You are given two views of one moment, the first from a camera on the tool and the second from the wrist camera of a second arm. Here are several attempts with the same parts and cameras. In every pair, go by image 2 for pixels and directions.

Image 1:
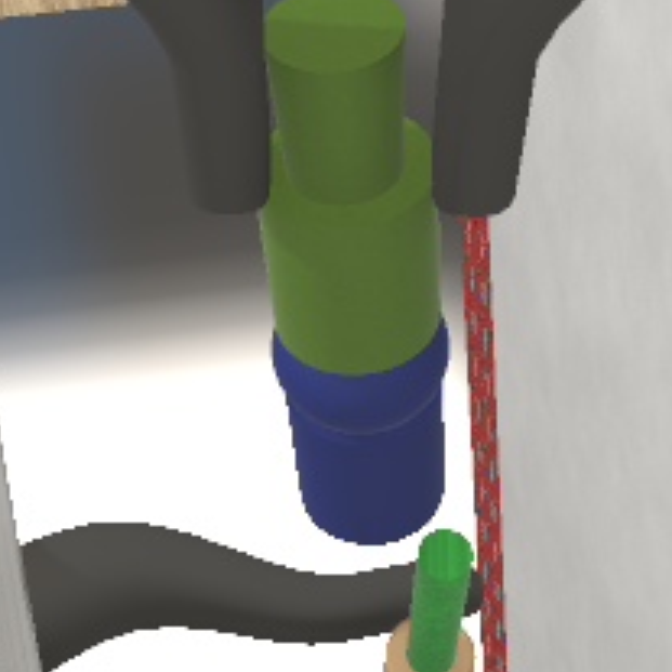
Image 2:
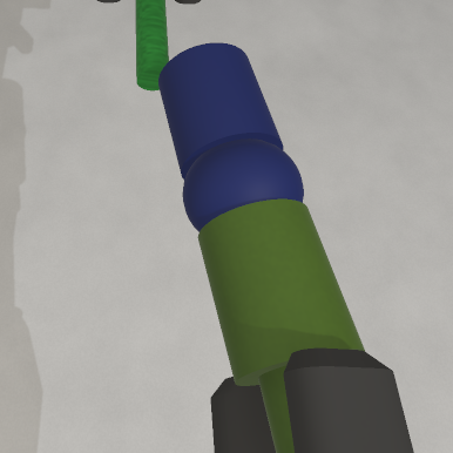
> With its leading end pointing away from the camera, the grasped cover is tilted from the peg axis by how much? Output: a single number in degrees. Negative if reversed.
1
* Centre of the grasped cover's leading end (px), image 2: [203, 73]

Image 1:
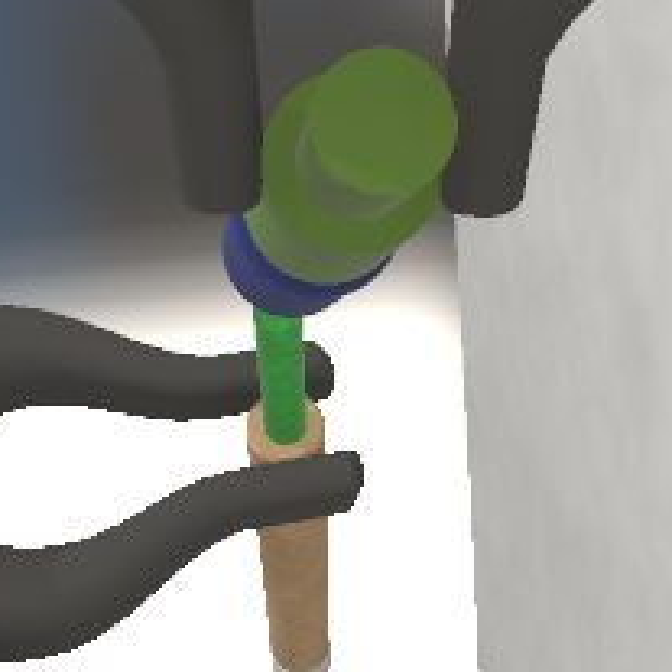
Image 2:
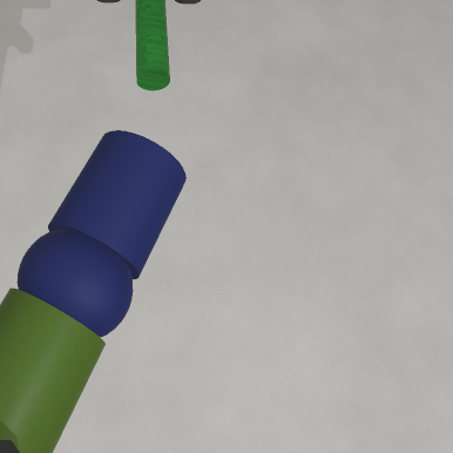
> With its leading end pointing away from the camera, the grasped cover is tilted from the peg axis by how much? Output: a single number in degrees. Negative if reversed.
-1
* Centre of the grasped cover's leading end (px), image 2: [143, 158]
